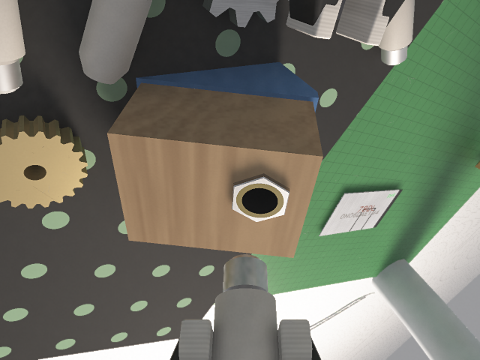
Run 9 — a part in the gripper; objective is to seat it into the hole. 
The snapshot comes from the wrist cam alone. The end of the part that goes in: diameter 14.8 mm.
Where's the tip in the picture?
(245, 261)
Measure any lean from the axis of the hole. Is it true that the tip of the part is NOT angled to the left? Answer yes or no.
no
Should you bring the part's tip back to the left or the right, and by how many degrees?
The right, 3.8°
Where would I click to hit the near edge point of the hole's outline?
(260, 188)
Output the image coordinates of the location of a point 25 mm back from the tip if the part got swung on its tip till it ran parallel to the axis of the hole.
(240, 332)
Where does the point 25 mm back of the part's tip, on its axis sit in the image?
(245, 337)
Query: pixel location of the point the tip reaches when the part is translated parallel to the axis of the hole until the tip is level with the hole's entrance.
(250, 200)
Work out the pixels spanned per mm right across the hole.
2.4
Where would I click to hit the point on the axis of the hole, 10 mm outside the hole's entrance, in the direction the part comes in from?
(259, 219)
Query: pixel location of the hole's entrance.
(259, 201)
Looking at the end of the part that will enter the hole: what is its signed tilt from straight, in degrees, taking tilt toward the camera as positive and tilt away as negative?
7.6°
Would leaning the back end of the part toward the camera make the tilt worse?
No
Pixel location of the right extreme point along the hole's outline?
(277, 202)
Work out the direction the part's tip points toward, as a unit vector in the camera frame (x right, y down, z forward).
[0.00, -0.74, 0.68]
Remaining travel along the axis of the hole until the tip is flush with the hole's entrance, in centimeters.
3.1 cm
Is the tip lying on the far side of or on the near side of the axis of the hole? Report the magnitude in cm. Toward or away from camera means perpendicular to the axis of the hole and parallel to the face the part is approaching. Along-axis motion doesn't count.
0.0 cm
